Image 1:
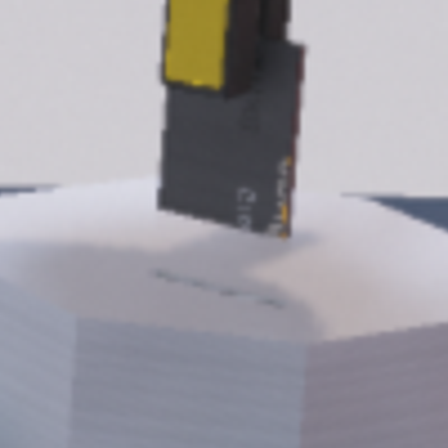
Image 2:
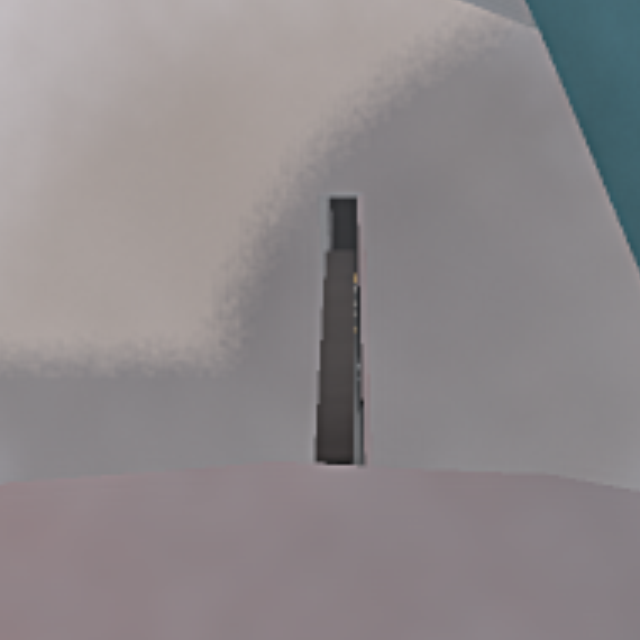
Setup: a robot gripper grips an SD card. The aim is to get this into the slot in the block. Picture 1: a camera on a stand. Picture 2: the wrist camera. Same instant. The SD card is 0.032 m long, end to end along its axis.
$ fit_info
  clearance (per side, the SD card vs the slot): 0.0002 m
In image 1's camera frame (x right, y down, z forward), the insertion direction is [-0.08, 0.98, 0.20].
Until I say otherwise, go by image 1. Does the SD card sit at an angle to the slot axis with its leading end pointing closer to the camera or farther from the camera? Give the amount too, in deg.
0°
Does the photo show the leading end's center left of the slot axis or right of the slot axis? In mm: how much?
0.0 mm
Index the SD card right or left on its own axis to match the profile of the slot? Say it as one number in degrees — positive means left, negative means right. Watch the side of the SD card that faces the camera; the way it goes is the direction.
0
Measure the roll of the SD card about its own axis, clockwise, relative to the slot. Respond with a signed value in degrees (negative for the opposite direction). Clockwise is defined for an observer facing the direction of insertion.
0
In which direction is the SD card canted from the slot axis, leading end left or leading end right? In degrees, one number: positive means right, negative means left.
0
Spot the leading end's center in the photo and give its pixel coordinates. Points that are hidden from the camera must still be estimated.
[222, 223]
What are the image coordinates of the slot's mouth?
[217, 287]
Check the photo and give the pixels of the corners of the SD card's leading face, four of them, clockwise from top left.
[156, 210], [162, 207], [290, 237], [284, 240]
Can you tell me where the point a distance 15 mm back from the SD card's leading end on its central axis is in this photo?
[230, 134]
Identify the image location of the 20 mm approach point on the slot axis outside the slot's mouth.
[227, 168]
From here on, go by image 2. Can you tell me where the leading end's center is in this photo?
[345, 399]
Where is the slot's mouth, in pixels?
[346, 341]
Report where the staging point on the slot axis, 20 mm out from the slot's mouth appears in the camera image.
[344, 457]
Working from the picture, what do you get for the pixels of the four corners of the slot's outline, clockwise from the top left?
[326, 200], [357, 199], [365, 472], [336, 473]
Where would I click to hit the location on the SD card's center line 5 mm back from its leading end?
[344, 429]
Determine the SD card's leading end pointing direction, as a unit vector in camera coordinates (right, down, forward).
[-0.04, -0.26, 0.97]
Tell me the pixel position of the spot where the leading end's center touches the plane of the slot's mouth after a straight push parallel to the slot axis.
[346, 341]
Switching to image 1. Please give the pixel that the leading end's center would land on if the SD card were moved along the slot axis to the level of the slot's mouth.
[217, 287]
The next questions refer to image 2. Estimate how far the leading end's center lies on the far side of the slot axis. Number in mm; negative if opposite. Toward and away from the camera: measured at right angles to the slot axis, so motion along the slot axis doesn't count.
0.0
